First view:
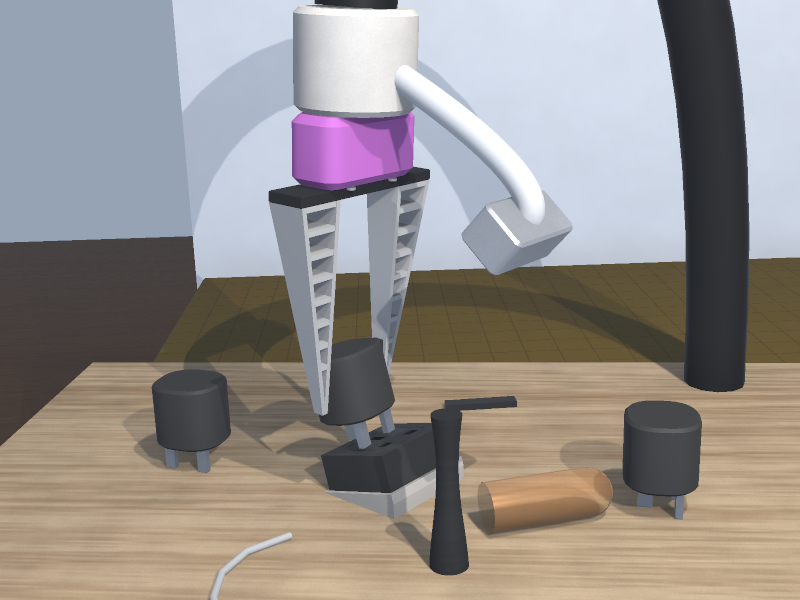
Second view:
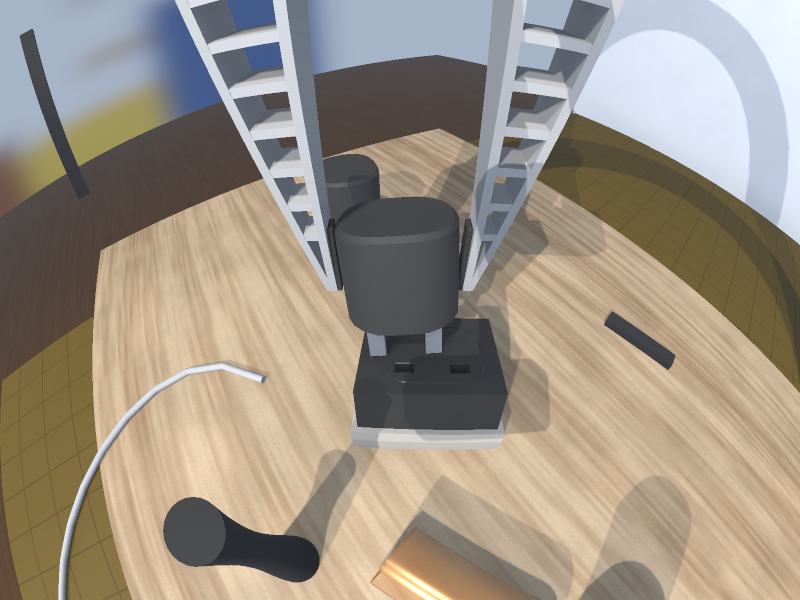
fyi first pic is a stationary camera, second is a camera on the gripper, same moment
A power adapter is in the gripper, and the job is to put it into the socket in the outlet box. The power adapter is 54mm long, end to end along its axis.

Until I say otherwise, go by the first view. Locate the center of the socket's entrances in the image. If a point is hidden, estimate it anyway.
[386, 438]
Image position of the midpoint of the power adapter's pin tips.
[365, 438]
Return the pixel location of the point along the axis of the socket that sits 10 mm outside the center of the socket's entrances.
[382, 421]
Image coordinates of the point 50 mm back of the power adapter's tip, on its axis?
[343, 356]
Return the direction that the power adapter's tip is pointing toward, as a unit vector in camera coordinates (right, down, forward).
[0.23, 0.95, 0.18]
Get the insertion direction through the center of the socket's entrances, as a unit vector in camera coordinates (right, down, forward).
[0.23, 0.97, 0.10]
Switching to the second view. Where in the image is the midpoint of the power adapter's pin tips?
[405, 336]
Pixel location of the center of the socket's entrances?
[431, 352]
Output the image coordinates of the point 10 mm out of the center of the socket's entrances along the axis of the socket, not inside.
[433, 333]
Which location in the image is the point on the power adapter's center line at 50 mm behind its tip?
[397, 225]
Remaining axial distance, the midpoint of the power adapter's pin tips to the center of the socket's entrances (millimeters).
3 mm
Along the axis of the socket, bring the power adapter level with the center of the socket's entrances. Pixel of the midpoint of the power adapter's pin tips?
[405, 343]
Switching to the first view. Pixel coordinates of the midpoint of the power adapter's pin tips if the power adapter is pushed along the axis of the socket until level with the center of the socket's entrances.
[366, 444]
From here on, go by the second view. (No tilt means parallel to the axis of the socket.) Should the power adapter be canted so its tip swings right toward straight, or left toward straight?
Left
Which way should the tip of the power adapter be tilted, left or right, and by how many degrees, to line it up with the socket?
Left, 4 degrees
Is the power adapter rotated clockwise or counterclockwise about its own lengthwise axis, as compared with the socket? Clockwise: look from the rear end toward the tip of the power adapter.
counterclockwise
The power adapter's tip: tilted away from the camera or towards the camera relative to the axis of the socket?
away
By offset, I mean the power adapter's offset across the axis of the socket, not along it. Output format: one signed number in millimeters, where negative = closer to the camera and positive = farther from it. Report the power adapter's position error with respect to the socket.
6
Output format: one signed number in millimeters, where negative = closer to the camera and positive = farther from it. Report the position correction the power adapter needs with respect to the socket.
-6
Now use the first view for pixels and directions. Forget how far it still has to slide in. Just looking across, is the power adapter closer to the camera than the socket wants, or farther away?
closer
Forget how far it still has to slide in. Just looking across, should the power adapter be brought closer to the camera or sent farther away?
farther away
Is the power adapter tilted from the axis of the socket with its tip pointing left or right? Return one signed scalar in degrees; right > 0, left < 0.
1
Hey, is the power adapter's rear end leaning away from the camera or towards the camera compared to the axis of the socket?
towards
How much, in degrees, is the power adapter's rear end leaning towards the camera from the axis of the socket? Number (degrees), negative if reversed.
5
